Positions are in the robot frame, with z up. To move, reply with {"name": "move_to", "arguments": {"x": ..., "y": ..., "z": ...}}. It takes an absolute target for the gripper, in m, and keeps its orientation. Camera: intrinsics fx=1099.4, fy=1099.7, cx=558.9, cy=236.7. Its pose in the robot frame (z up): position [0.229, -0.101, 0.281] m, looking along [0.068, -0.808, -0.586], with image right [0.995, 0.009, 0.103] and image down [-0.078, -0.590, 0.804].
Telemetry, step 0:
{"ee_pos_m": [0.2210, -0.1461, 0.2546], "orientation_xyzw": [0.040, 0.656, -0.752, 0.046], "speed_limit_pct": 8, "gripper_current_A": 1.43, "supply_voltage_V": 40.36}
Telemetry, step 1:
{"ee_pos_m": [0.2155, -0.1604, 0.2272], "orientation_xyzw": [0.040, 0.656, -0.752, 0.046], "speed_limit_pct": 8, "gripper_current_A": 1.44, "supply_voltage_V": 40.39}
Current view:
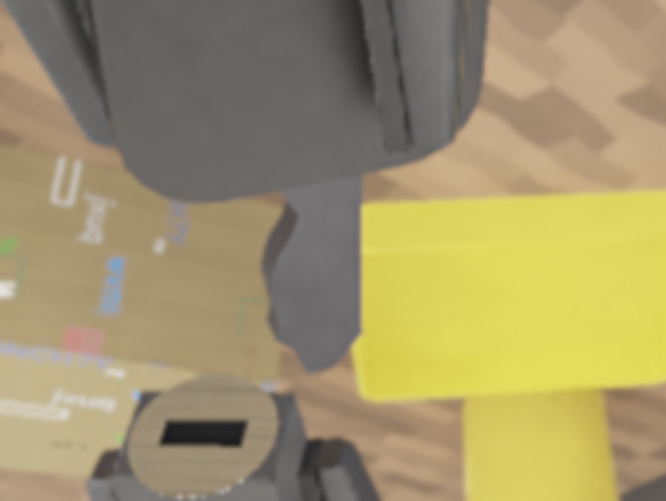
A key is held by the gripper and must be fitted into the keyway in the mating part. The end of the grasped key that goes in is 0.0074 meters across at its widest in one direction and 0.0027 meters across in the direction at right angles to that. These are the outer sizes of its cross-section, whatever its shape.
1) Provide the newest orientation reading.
[0.040, 0.656, -0.752, 0.046]

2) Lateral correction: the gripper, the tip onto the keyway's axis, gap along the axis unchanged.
{"name": "move_to", "arguments": {"x": 0.2035, "y": -0.1606, "z": 0.2259}}

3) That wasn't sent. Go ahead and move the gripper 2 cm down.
{"name": "move_to", "arguments": {"x": 0.2155, "y": -0.1604, "z": 0.2072}}
